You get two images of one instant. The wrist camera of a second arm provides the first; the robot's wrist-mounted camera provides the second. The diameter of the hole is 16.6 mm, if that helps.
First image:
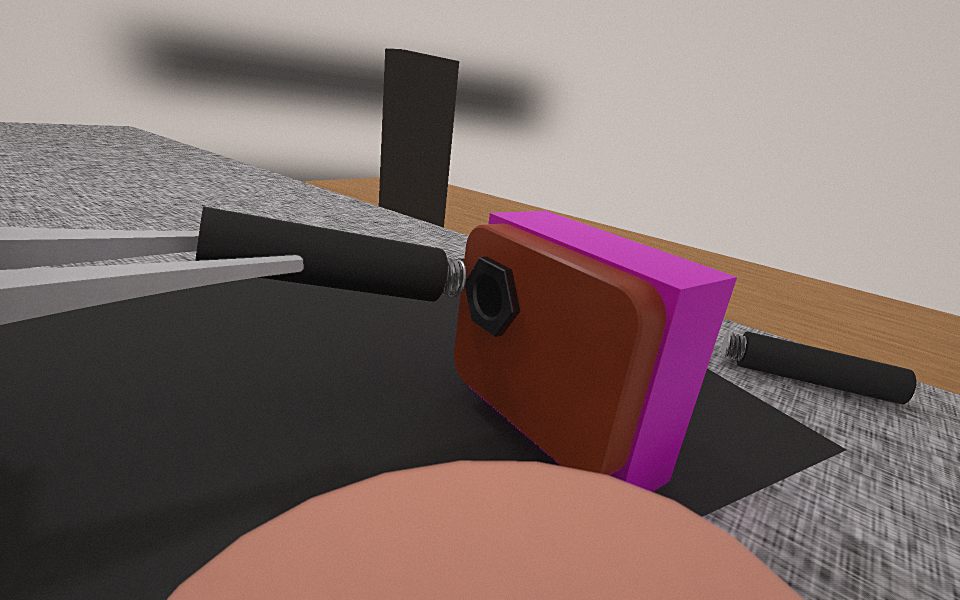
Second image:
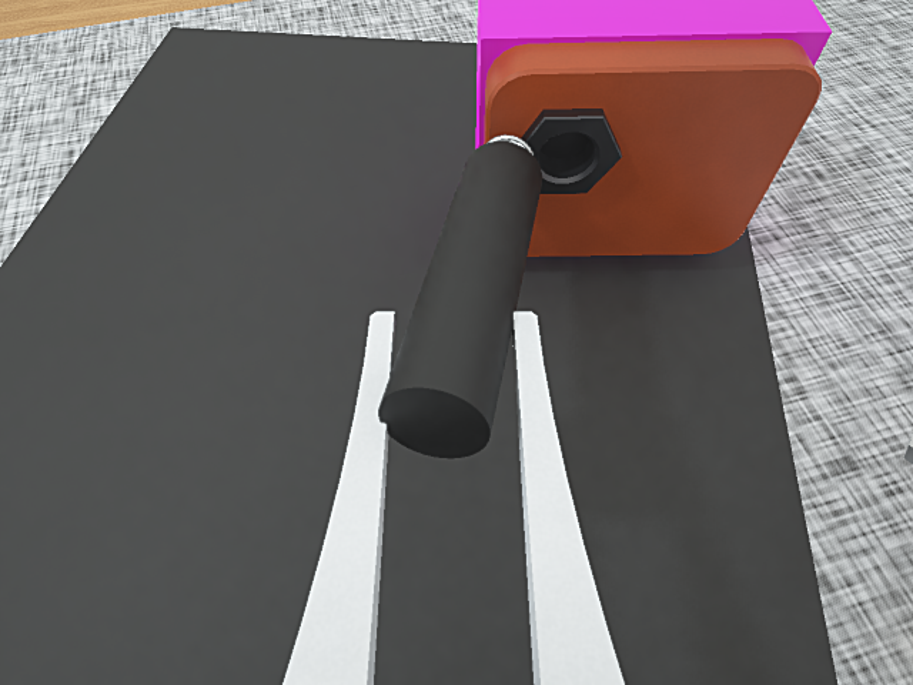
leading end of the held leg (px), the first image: (458, 278)
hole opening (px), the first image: (486, 297)
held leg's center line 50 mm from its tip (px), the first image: (337, 259)
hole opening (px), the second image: (567, 158)
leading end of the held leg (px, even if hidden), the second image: (507, 159)
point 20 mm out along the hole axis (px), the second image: (574, 208)
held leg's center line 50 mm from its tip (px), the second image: (477, 268)
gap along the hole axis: 2.1 mm
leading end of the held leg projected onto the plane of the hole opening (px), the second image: (507, 154)
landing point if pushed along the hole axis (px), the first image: (462, 277)
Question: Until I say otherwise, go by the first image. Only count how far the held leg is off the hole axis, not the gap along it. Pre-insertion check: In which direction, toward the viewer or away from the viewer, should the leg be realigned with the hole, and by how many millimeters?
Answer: Toward the viewer, 15.0 mm
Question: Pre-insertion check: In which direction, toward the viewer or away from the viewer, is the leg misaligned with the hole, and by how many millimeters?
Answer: Away from the viewer, 15.0 mm
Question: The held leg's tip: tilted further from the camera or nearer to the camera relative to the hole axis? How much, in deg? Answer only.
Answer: nearer, 6°
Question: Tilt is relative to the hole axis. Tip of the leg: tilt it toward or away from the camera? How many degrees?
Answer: Away, 6°
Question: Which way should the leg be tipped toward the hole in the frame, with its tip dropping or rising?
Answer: rising
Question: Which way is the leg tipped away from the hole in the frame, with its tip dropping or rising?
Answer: dropping
